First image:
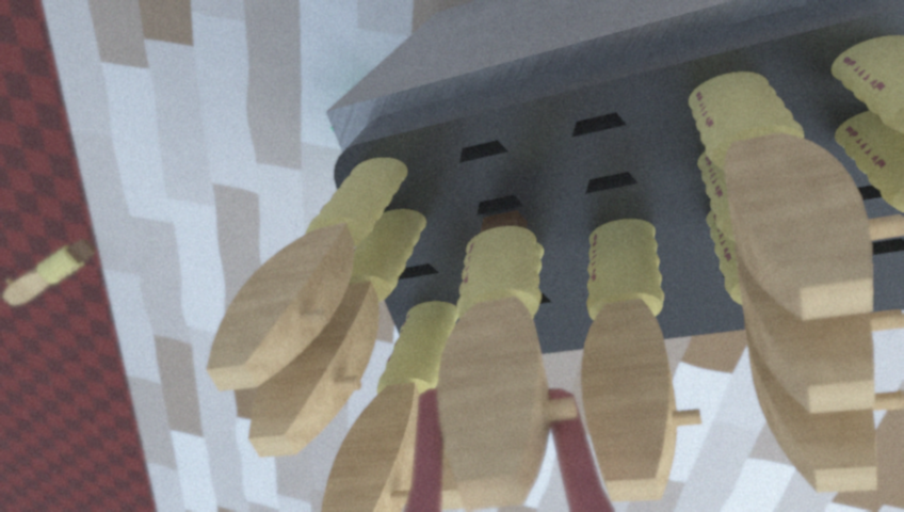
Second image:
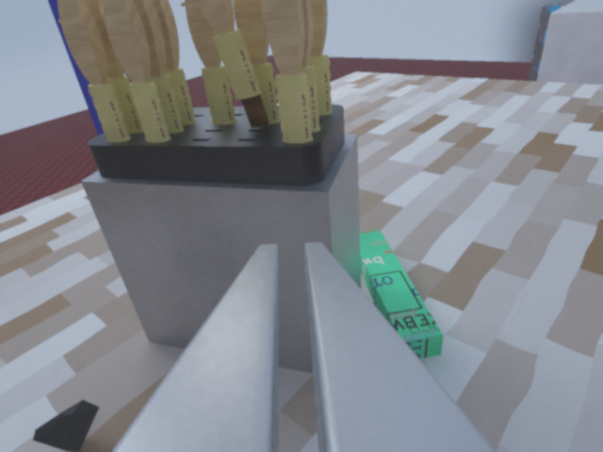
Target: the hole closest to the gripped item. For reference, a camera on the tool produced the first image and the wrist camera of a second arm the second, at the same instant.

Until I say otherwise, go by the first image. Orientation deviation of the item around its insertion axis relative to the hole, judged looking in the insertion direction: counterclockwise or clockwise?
clockwise
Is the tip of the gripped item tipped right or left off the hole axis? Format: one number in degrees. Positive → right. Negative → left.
-4
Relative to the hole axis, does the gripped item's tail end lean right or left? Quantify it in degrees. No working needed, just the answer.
4° right
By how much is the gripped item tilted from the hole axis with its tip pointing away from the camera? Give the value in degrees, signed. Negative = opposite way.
10
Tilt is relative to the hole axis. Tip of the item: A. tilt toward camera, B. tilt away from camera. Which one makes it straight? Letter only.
A
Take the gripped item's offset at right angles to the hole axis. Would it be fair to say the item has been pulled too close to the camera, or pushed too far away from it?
pushed
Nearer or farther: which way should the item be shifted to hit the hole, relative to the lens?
Nearer
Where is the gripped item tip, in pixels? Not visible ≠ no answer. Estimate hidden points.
[502, 219]
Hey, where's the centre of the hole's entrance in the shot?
[498, 204]
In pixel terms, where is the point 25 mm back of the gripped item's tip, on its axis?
[500, 266]
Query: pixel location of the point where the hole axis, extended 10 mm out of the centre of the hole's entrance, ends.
[491, 226]
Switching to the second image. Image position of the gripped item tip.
[259, 125]
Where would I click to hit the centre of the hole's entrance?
[257, 130]
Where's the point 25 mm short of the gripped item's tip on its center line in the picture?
[240, 73]
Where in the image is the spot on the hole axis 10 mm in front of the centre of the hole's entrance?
[254, 109]
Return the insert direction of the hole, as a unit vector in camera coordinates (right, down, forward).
[0.11, 0.84, 0.53]
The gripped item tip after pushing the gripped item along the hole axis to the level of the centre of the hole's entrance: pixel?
[259, 128]
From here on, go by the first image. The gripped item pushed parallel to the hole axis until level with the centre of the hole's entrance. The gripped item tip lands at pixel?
[502, 216]
